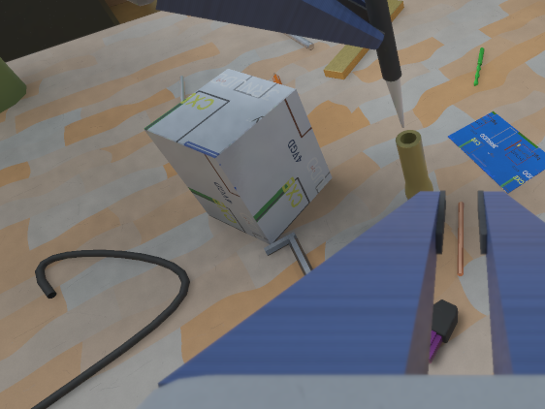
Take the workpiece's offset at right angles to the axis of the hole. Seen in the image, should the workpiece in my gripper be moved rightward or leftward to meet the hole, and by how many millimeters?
Rightward, 1.6 mm

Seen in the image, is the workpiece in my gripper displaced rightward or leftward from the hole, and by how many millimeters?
Leftward, 1.6 mm

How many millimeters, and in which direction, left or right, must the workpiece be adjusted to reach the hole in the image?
1.6 mm, right
